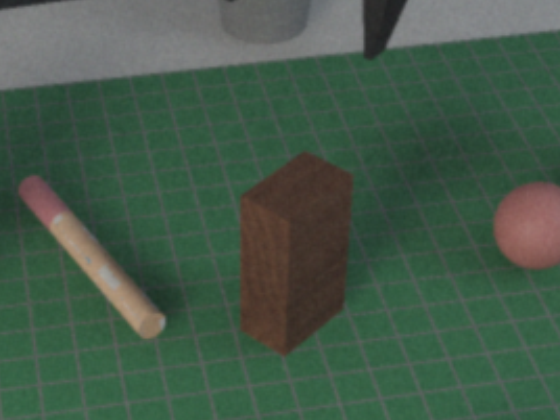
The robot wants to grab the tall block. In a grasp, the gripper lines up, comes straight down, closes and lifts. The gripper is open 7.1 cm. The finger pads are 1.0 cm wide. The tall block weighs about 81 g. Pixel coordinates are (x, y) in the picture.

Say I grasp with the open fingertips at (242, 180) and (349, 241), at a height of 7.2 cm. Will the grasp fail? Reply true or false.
false
